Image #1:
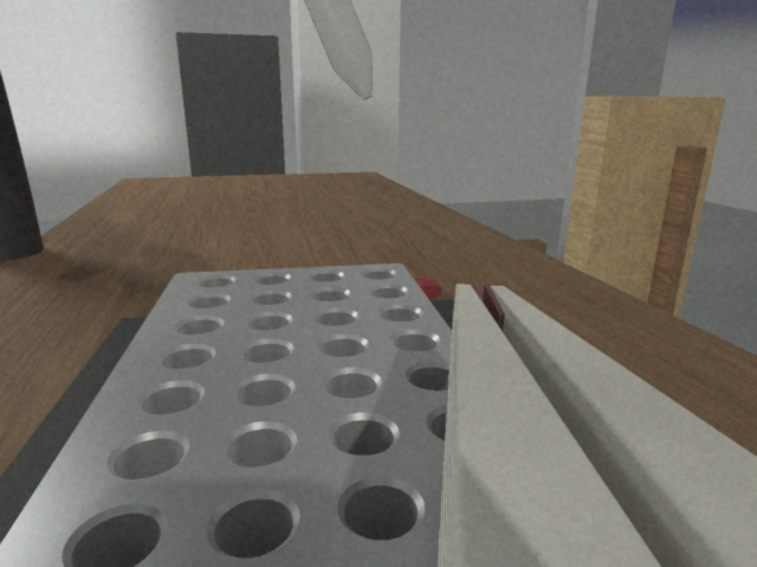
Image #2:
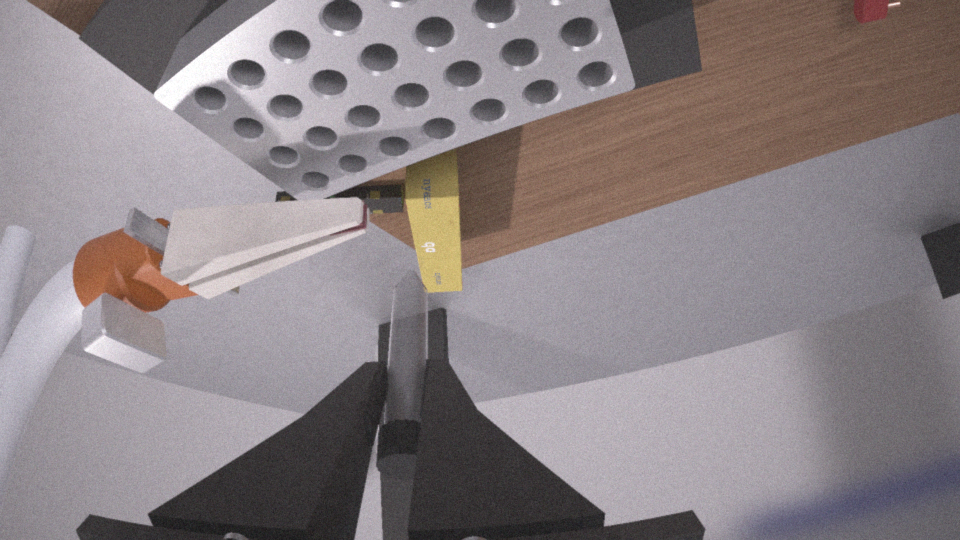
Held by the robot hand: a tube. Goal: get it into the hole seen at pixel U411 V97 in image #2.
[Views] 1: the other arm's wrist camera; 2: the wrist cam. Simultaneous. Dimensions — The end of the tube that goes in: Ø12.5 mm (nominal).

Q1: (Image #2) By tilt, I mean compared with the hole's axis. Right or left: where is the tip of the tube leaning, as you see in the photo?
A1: right
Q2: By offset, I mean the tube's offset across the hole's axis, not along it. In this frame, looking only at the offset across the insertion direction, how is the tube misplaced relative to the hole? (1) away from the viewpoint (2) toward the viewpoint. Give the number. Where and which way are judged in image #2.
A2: 1
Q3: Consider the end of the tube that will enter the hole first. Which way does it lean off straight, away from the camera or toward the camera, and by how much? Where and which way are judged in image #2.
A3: Away from the camera, 25°
